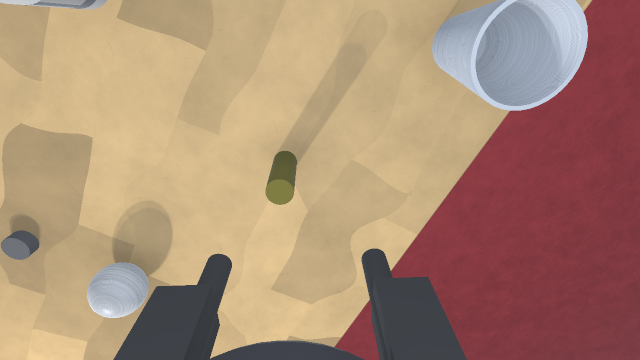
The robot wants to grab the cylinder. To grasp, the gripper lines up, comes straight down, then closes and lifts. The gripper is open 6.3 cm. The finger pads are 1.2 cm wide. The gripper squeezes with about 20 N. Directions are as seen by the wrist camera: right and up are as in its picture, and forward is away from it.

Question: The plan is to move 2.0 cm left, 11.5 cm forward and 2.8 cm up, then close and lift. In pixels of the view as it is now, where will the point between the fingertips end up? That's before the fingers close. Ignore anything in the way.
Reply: (282, 193)

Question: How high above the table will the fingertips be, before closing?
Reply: 6.4 cm

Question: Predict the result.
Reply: It's held firmly, and lifts cleanly.

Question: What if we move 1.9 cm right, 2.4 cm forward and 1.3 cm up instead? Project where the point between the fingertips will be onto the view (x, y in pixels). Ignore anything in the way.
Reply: (333, 226)

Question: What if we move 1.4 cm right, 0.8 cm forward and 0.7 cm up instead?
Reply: (325, 242)
